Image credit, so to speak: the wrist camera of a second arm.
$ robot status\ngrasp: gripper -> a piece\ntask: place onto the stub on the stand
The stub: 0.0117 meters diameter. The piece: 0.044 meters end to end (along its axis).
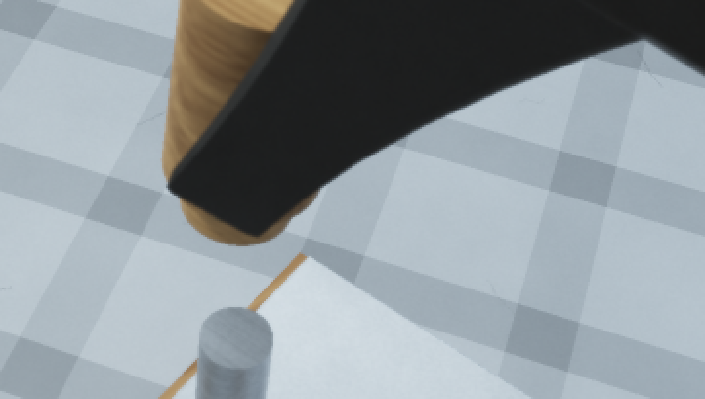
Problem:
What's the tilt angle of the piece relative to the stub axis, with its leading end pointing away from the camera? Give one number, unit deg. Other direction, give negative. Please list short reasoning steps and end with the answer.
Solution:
Leading end at [236, 202]
30 mm back along its center line: [262, 51]
If it were straight, that would be at [250, 54]
The difference has a component of 4.2 px farther from the camera
At about 5.41 px/mm, that's 4.2 / 5.41 = 0.8 mm
Its back end leans asin(0.8 / 30) = 2° that way, so its leading end points closer to the camera
So: -2
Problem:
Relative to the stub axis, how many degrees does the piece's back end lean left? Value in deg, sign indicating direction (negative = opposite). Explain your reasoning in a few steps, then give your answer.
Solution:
Leading end at [236, 202]
30 mm back along its center line: [262, 51]
If it were straight, that would be at [250, 54]
The difference has a component of 12.1 px right
At about 7.74 px/mm, that's 12.1 / 7.74 = 1.6 mm
Its back end leans asin(1.6 / 30) = 3° that way, so its leading end points left
So: -3
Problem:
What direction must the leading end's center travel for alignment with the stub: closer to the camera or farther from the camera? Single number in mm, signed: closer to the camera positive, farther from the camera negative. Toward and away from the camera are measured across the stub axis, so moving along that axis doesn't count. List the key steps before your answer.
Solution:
Leading end at [236, 202], stub at [236, 337]
Gap along the axis ≈ 27.0 mm
Pushed straight on, it lands at [226, 311]
Its miss has a component of 24.3 px farther from the camera
Scale that way ≈ 5.24 px/mm
Offset = 24.3 / 5.24 = 4.6 mm
So: 4.6
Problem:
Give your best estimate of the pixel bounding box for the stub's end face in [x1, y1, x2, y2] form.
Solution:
[199, 306, 273, 368]
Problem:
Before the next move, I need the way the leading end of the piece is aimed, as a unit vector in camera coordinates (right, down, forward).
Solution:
[-0.09, 0.68, 0.73]
